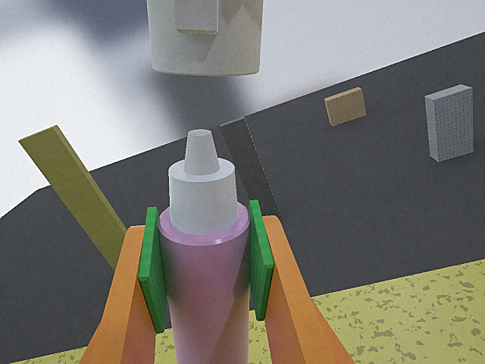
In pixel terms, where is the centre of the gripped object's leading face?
(207, 70)

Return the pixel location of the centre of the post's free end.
(199, 132)

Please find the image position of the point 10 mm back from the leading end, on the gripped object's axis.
(206, 9)

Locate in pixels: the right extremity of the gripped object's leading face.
(258, 71)

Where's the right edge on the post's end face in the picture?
(211, 132)

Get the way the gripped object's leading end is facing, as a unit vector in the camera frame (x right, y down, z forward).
[-0.04, 0.90, 0.43]

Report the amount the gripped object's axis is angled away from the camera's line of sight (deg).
85°

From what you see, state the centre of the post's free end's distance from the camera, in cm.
6.2 cm

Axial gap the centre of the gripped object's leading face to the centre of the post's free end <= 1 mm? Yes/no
no

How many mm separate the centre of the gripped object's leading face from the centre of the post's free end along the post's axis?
12 mm

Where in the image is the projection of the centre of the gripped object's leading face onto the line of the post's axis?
(196, 70)

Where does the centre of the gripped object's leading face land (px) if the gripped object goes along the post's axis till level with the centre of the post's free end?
(209, 131)

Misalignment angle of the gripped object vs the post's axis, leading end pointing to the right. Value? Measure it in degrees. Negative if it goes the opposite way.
-2

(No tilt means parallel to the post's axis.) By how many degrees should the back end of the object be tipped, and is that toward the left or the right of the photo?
2°, toward the left.

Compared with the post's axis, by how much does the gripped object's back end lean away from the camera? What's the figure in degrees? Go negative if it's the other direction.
-1

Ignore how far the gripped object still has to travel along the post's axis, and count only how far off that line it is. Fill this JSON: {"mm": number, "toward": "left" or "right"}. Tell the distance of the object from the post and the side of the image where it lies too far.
{"mm": 2, "toward": "right"}

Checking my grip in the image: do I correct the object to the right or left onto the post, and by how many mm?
Left, 2 mm
